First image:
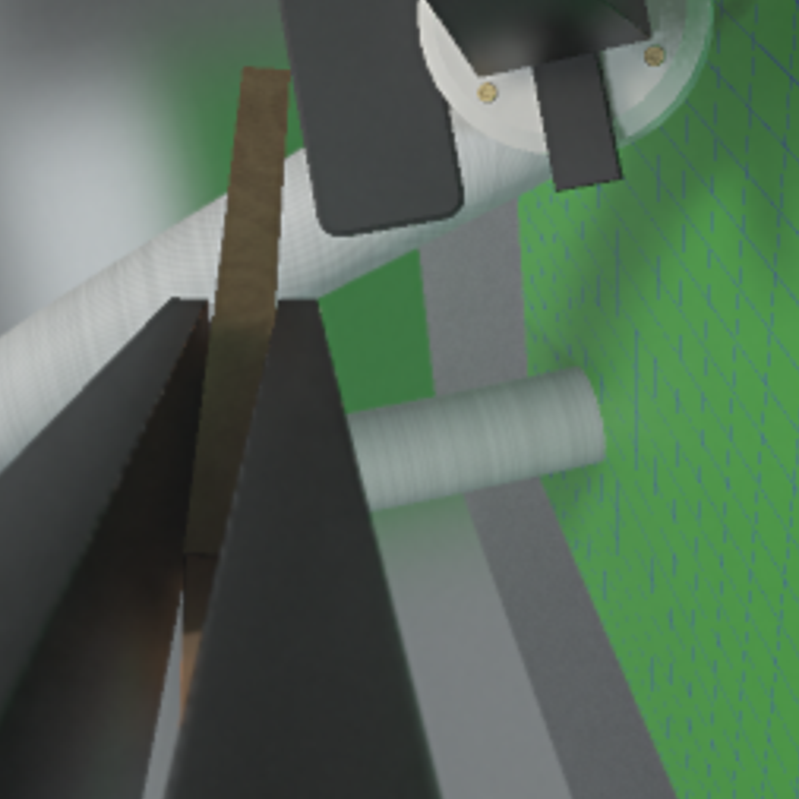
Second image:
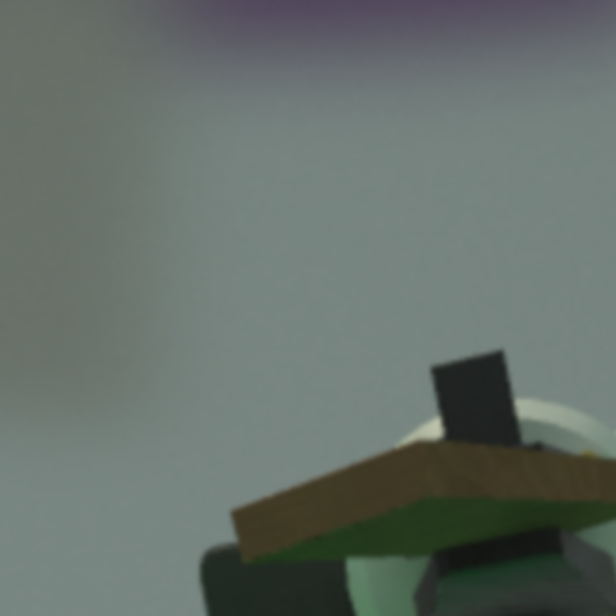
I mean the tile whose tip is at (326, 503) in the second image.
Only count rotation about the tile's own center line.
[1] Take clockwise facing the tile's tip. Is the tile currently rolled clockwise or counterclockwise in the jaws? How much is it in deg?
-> Counterclockwise, 5 deg
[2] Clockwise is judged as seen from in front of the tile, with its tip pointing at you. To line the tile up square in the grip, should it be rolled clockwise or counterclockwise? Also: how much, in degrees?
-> Clockwise, 5 deg
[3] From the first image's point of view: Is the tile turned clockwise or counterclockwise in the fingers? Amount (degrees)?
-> Clockwise, 5 deg
